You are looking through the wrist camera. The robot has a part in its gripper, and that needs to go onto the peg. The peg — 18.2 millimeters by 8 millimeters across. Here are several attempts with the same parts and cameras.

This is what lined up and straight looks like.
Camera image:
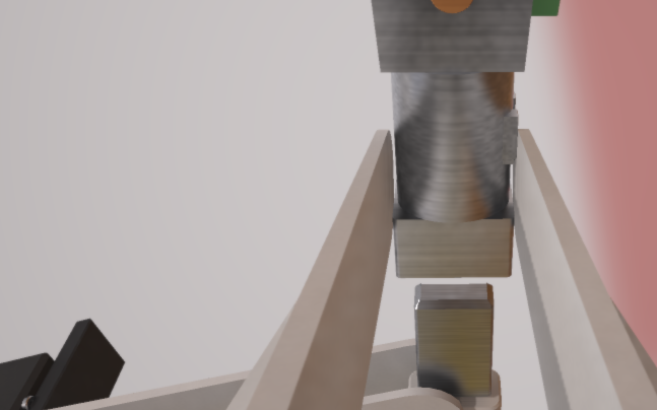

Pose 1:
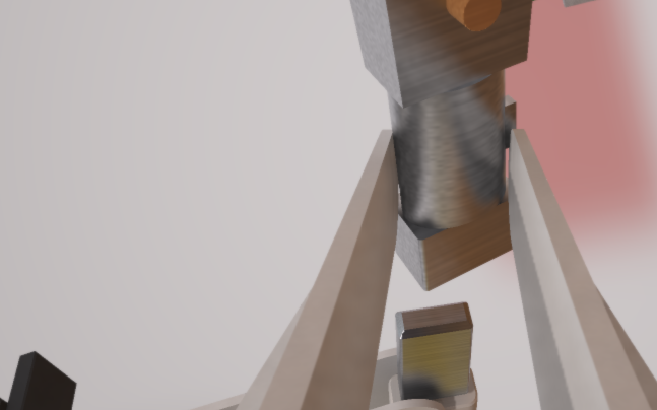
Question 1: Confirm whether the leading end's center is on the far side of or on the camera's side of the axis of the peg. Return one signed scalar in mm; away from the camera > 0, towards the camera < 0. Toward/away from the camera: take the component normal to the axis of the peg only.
+3
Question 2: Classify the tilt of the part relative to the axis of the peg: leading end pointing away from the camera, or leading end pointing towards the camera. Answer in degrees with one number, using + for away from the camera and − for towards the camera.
-2.2
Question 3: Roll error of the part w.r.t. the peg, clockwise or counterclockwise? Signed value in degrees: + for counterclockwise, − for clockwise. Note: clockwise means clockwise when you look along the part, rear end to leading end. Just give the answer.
+19.8
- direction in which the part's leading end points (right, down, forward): [0.04, 0.78, 0.63]

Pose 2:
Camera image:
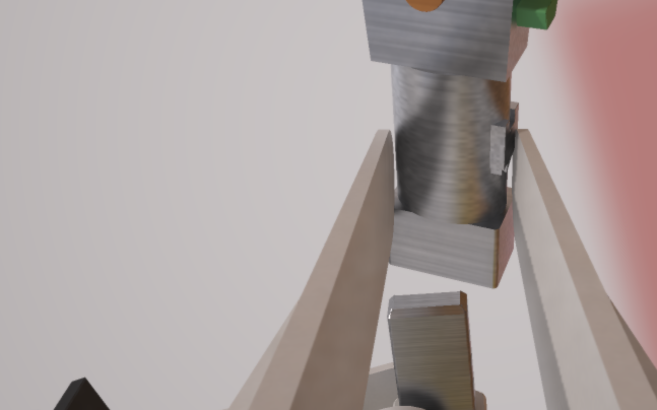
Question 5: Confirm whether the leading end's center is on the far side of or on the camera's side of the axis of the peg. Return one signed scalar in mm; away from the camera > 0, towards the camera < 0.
-1
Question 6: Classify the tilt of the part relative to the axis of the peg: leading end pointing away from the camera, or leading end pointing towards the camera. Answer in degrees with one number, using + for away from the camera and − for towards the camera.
+8.2
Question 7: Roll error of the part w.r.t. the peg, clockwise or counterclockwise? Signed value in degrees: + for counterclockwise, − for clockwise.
-19.2
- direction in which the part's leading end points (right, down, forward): [0.00, 0.85, 0.53]

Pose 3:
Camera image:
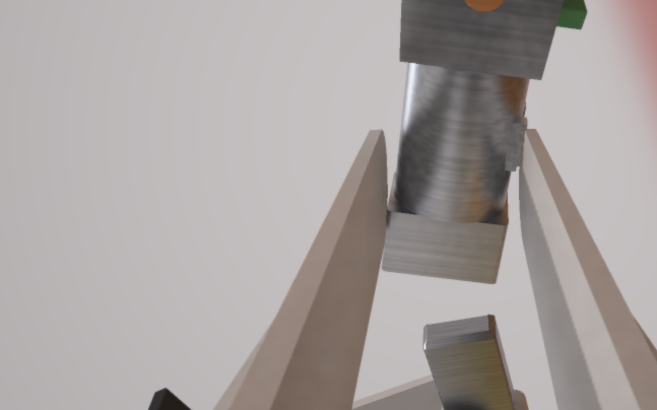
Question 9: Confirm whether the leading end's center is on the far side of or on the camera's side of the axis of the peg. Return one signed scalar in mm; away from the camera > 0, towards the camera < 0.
-5
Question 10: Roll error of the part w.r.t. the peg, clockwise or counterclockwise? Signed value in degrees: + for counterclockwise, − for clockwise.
-2.5
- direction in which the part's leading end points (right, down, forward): [-0.13, 0.85, 0.51]

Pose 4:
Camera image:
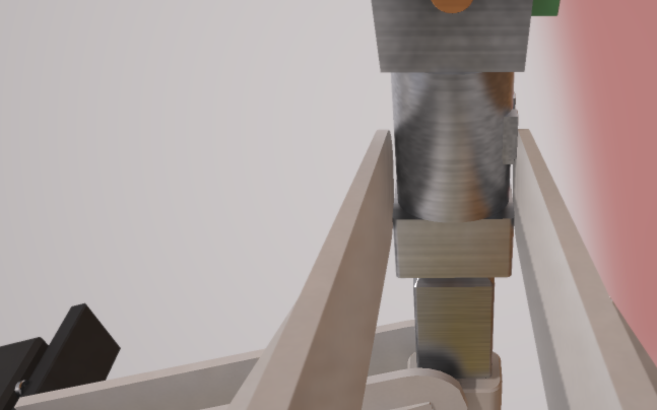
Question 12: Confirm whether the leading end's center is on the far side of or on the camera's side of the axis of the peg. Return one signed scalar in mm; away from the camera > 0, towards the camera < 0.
0
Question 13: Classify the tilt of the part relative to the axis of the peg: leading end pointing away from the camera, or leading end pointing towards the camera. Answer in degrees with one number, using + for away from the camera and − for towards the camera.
0.0
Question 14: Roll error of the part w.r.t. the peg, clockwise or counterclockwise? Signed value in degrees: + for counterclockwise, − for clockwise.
0.0
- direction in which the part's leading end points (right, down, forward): [0.00, 0.85, 0.53]
